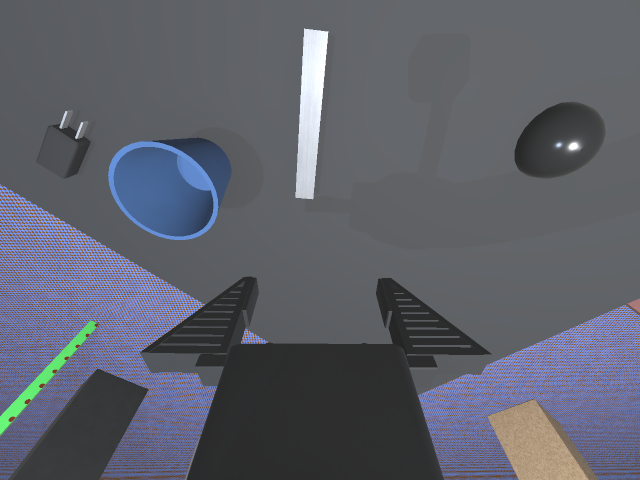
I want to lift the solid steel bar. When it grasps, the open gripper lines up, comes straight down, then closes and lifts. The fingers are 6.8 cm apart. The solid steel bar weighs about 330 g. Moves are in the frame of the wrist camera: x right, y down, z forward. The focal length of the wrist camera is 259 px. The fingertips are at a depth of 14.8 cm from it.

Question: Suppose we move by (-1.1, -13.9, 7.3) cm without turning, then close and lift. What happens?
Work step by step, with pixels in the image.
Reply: Open fingertips: (265, 106) and (344, 108)
Their height above the table: 1.0 cm
Way in: clear.
The fingers overlap it by 0.8 cm from their tips.
Width at the pads: 1.7 cm
Once gripped, the pads press on it head-on.
Weight: about 330 g
Center of mass: (309, 125), 1.5 cm horizontally from the middle of where it's gripped
The pads can hold that.
Answer: It's held firmly, and lifts cleanly.

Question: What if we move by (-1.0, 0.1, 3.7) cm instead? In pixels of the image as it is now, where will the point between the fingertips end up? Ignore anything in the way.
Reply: (303, 277)

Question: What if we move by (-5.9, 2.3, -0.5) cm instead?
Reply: (211, 328)

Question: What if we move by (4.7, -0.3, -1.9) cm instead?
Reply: (410, 285)

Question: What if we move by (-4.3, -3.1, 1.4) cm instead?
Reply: (249, 231)
